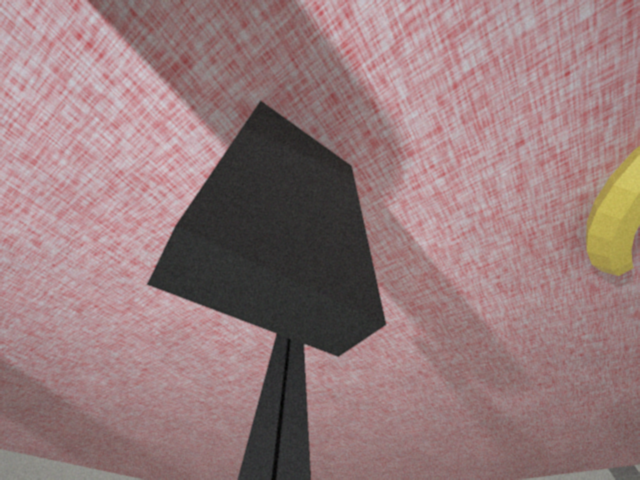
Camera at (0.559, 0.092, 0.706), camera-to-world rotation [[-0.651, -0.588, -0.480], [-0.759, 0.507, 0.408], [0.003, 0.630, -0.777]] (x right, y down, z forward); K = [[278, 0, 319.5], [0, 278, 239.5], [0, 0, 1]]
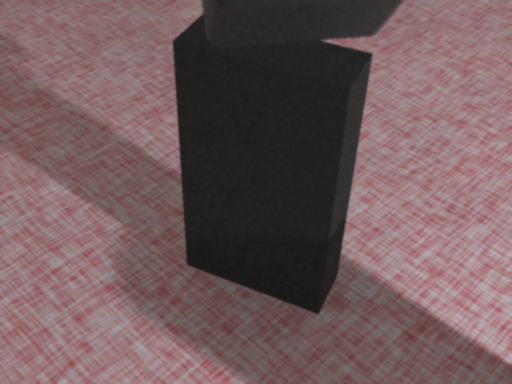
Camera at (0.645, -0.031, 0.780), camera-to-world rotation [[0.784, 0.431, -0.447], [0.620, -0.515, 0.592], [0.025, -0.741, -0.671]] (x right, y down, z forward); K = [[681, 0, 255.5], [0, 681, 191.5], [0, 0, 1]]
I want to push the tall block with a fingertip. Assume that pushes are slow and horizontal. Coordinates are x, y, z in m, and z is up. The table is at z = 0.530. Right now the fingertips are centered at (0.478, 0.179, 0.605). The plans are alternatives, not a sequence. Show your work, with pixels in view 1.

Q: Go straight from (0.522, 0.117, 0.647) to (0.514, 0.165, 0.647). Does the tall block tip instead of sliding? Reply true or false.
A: Center of mass: (291, 200)
Path: (338, 230) to (245, 314)
The push is 0.117 m up, and the edge of the base is 0.013 m past the center of mass.
Tipping takes table friction over about 0.1, and most tables have more.
Answer: true

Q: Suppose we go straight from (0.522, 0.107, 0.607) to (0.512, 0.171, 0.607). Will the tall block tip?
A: Center of mass: (291, 200)
Path: (354, 149) to (258, 252)
The push is 0.077 m up, and the edge of the base is 0.013 m past the center of mass.
Tipping takes table friction over about 0.2, and most tables have more.
Answer: Yes.
